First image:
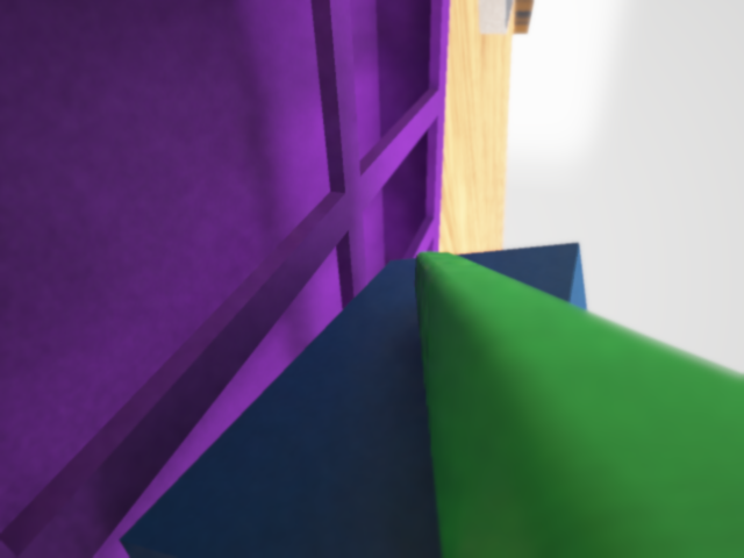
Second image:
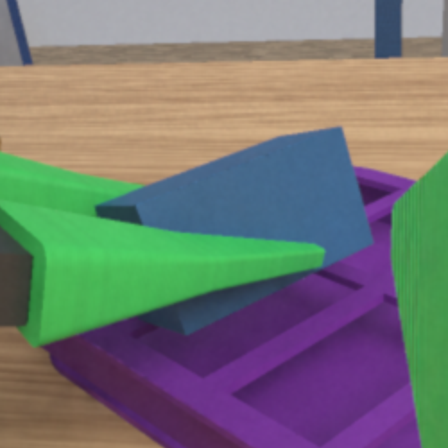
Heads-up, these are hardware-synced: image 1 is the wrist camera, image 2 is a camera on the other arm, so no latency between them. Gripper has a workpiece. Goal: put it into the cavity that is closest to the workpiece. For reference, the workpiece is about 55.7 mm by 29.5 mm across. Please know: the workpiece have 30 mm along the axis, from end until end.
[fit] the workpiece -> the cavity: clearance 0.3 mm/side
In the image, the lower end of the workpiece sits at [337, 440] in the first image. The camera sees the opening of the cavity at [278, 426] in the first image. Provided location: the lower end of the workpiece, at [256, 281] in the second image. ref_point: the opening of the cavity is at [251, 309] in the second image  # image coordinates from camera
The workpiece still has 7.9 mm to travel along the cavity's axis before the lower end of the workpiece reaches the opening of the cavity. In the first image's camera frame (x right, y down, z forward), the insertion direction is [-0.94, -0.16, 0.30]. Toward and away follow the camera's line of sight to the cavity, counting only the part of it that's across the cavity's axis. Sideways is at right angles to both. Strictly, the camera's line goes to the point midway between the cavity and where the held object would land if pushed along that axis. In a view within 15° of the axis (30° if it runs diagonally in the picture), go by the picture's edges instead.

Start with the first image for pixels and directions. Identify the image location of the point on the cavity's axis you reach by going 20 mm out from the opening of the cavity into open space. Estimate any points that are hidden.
[421, 467]
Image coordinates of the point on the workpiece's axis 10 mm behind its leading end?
[404, 448]
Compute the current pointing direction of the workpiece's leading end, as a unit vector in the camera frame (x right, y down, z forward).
[-0.87, 0.07, 0.48]
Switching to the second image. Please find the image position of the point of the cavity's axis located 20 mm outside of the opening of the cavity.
[242, 238]
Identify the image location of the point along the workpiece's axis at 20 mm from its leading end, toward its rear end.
[231, 206]
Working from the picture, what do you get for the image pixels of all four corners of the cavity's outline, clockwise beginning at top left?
[127, 334], [287, 255], [365, 285], [202, 378]
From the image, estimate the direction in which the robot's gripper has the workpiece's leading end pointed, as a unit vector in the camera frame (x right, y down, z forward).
[0.28, 0.89, 0.37]
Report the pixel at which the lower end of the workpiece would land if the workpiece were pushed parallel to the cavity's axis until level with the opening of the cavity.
[259, 308]
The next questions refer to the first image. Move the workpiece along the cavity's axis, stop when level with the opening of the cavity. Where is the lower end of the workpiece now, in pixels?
[285, 425]
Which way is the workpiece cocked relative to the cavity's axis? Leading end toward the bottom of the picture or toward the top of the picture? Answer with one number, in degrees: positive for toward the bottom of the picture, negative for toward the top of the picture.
8
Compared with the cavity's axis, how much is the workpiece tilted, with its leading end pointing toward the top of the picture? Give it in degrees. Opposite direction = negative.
-8
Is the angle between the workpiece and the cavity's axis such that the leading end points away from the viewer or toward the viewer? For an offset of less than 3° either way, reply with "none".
Away
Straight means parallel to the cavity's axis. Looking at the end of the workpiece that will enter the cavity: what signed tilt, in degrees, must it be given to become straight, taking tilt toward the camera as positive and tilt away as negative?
16°
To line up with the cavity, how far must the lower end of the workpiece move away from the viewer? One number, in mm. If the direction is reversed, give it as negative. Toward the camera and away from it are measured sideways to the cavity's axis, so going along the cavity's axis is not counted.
-2.3
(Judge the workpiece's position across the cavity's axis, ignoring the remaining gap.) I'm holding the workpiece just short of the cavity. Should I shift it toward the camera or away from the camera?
I should shift it toward the camera.
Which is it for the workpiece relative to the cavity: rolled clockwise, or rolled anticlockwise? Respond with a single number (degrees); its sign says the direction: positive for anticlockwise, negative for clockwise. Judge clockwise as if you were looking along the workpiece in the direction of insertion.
-9
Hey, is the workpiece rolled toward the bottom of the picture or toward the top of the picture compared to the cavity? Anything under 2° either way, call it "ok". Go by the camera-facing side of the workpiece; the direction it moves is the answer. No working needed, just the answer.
Up
